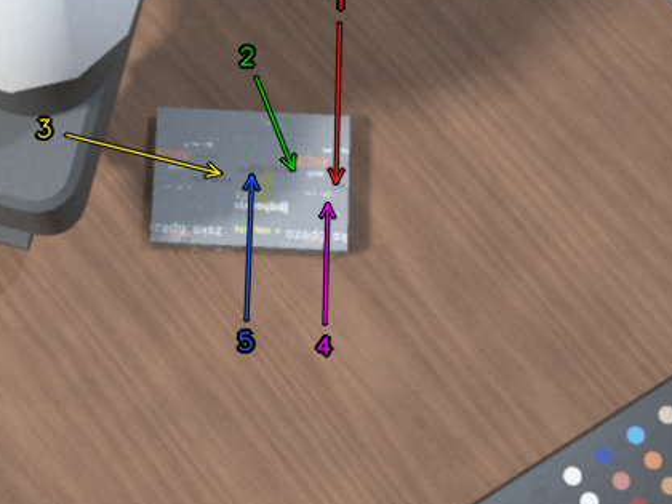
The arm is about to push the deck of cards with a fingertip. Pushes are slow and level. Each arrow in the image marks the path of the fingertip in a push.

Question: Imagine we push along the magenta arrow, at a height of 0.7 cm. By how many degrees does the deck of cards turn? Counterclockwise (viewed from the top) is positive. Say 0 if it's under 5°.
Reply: 27
